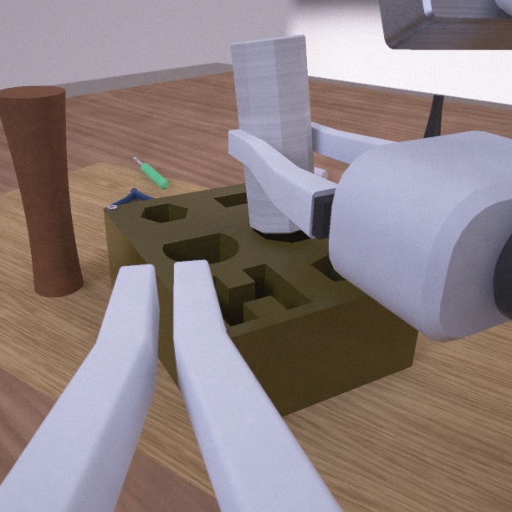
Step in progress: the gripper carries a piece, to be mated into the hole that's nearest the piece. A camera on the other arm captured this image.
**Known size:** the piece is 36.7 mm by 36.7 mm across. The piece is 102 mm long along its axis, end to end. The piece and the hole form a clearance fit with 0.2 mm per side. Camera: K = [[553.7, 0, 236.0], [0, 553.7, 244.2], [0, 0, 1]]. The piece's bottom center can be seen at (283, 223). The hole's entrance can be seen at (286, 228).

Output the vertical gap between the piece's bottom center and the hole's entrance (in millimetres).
3 mm
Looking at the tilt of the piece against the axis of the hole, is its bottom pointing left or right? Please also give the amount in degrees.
right, 7°
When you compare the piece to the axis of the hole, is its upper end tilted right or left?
left
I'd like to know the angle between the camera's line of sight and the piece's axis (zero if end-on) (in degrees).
72°
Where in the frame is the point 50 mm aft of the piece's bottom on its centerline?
(276, 138)
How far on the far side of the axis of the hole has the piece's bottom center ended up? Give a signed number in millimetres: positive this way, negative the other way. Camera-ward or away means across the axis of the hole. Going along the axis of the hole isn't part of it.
-1
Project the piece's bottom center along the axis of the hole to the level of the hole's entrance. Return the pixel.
(283, 228)
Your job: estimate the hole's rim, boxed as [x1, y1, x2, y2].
[253, 215, 318, 242]
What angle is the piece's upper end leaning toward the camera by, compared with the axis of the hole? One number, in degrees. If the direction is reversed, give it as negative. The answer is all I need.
-5
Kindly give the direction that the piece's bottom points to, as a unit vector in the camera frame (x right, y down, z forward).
[0.11, 0.94, 0.34]
